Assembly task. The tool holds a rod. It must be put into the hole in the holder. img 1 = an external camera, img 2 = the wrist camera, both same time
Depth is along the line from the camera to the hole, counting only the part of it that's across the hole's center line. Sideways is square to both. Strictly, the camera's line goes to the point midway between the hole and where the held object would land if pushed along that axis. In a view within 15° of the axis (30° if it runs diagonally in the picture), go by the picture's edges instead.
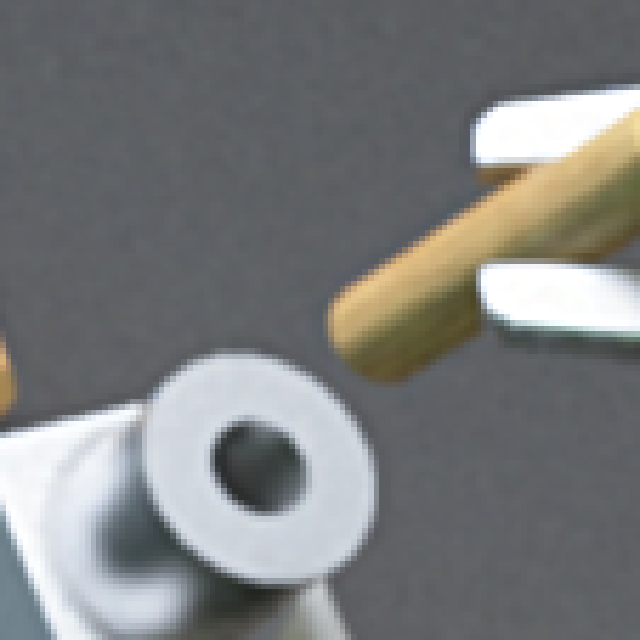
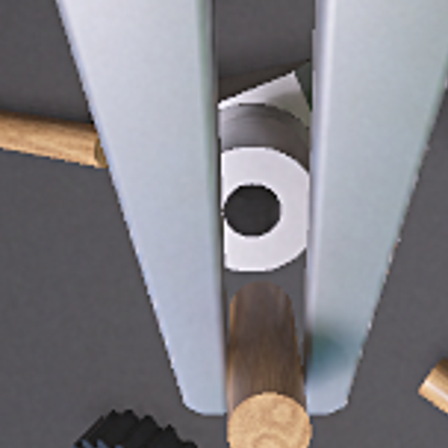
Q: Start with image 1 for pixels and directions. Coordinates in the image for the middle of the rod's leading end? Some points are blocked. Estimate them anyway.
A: [377, 336]

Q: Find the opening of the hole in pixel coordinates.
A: [259, 467]

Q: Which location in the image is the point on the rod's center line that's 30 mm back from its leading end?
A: [594, 198]

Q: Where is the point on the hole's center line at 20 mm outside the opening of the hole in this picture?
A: [356, 383]

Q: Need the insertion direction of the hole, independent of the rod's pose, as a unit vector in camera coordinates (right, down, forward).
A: [-0.20, 0.43, 0.88]

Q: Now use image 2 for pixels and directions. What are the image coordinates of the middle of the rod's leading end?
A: [261, 310]

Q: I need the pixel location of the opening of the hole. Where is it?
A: [252, 210]

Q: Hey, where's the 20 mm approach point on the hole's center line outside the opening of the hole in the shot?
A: [252, 256]

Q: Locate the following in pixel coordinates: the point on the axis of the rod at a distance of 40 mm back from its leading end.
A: [268, 425]

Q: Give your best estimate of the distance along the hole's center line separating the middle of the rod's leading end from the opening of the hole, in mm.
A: 31 mm

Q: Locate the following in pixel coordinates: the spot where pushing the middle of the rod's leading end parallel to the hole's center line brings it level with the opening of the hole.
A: [259, 230]

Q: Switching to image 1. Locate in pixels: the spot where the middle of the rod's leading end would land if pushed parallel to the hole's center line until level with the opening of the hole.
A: [222, 472]

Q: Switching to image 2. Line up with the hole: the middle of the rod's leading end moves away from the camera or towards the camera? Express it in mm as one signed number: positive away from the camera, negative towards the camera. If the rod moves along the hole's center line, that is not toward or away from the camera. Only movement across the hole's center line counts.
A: -4

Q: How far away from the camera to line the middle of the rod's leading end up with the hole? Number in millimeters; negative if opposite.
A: -4

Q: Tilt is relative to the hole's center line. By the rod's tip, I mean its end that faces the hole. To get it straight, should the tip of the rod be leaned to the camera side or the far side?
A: Lean it 7.4° to the camera side.
